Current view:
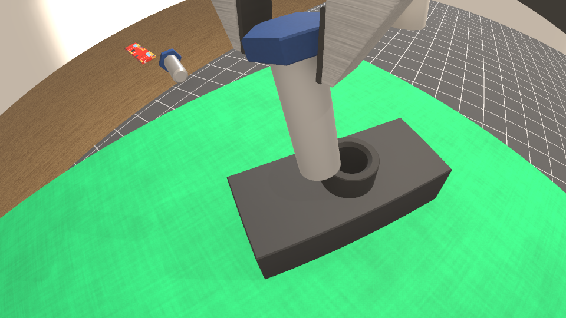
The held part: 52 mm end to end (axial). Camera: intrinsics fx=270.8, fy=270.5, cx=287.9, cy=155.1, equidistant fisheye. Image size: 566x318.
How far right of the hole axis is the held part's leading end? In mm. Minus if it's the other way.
-11.1
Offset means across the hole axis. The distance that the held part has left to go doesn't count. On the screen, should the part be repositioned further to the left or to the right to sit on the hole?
It should be repositioned further to the right.
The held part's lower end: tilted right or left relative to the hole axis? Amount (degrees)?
right, 10°
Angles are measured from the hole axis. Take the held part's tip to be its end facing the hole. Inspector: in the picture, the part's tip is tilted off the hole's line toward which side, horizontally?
Right
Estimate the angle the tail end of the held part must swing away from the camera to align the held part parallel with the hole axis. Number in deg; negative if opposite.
-3
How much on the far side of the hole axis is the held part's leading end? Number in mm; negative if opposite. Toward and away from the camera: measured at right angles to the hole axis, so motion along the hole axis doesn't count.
-16.1
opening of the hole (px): (350, 156)
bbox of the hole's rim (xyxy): [332, 144, 368, 171]
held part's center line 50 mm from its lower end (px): (290, 30)
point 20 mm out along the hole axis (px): (356, 120)
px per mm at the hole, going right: 2.4
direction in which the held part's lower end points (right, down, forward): [0.22, 0.73, 0.65]
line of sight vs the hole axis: 43°
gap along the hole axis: 9.2 mm
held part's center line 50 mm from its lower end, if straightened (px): (324, 32)
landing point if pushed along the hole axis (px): (319, 184)
